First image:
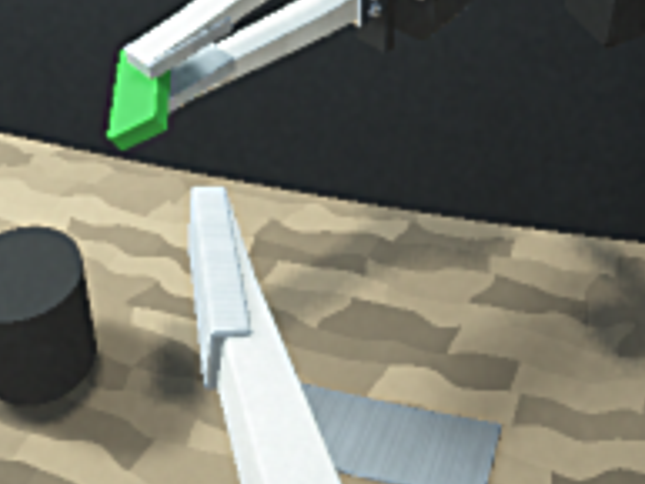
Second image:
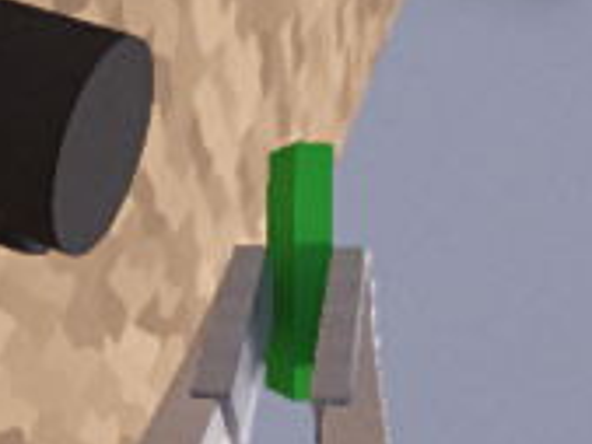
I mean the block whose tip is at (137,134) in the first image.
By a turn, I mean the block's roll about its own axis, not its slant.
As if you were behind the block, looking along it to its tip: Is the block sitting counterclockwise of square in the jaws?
no
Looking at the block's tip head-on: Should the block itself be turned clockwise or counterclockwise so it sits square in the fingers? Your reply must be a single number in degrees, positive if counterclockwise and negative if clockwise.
-27
